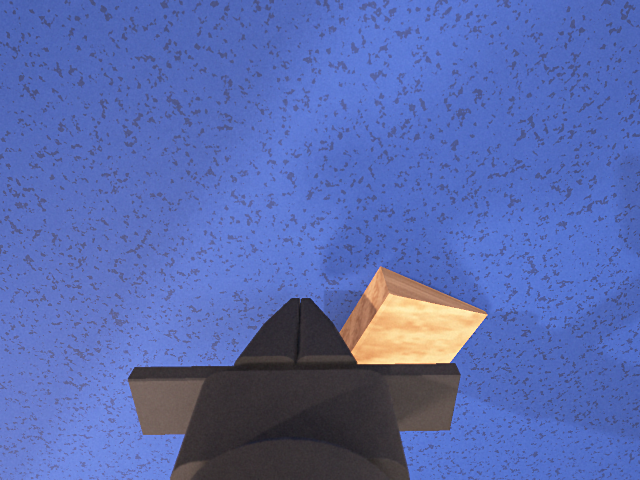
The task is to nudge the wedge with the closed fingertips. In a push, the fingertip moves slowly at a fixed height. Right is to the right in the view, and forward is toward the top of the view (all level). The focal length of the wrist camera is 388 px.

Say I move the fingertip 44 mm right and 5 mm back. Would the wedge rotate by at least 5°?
Yes.

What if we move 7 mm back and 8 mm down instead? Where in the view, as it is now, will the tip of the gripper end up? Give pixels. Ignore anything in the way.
(301, 310)

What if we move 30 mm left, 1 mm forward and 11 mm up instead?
(226, 323)
